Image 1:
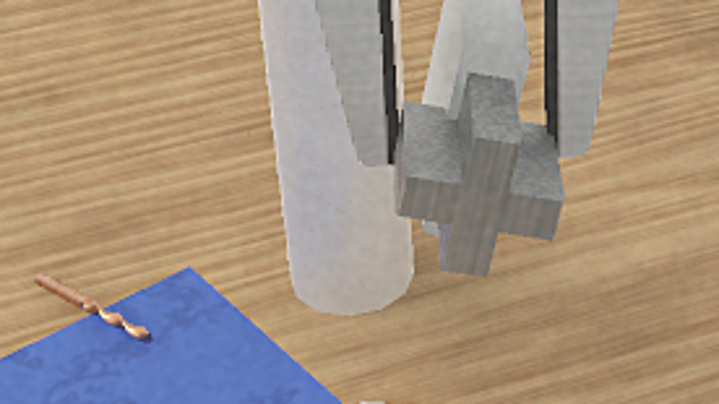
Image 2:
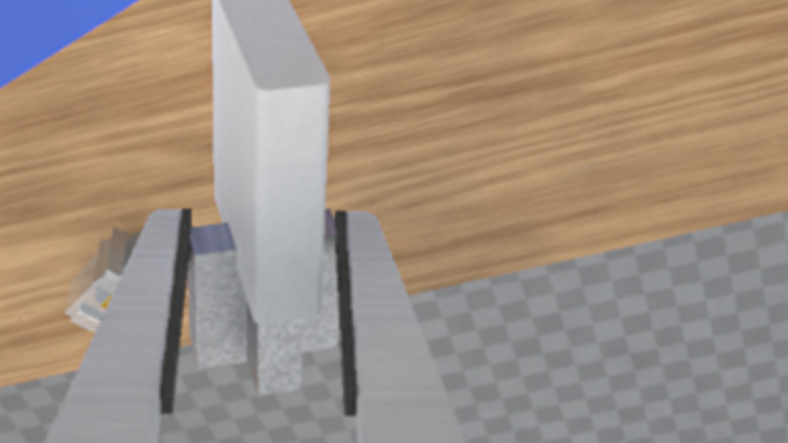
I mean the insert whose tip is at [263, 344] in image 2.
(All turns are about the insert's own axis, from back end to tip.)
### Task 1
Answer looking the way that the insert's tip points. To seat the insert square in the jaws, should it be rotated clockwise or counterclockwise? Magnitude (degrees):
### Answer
Clockwise, 14 degrees
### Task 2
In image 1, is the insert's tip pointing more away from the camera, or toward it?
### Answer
Toward
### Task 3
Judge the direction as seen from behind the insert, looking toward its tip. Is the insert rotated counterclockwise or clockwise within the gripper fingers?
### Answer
Counterclockwise
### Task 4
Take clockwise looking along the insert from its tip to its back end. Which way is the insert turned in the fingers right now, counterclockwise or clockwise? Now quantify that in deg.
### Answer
Clockwise, 14 degrees
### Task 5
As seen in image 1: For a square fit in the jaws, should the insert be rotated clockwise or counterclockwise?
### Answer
Counterclockwise
